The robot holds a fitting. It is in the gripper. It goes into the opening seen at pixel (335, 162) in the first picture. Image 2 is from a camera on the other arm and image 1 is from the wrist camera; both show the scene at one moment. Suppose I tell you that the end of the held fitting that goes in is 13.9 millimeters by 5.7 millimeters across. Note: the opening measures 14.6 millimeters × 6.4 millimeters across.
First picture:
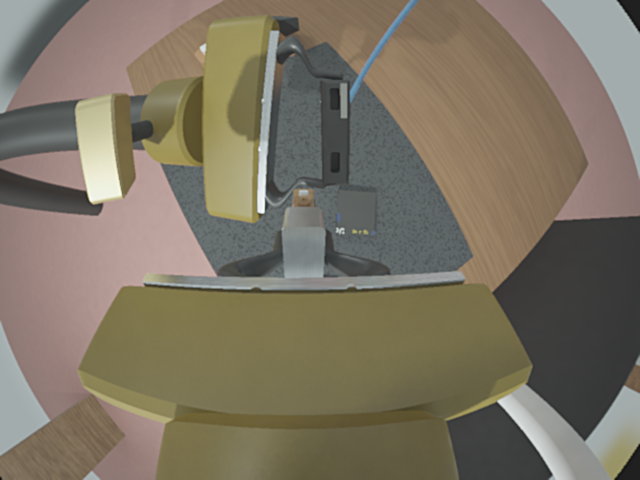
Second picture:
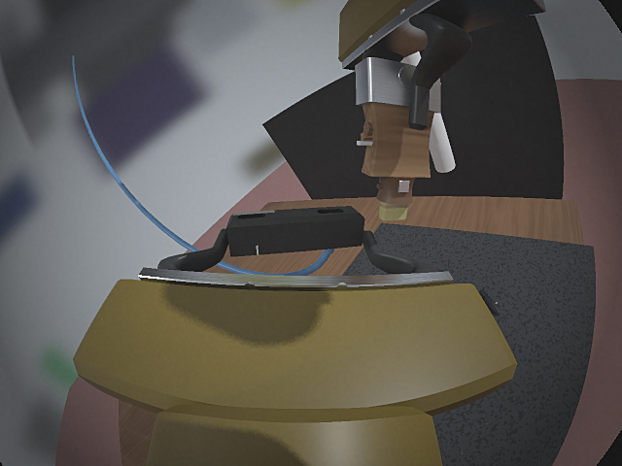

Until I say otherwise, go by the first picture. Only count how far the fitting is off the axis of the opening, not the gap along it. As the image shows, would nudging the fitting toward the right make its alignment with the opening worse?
No
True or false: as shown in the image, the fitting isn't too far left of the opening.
False
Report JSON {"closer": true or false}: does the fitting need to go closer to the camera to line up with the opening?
{"closer": true}
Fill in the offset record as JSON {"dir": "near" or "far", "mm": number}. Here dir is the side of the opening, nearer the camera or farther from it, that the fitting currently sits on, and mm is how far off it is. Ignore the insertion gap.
{"dir": "far", "mm": 22}
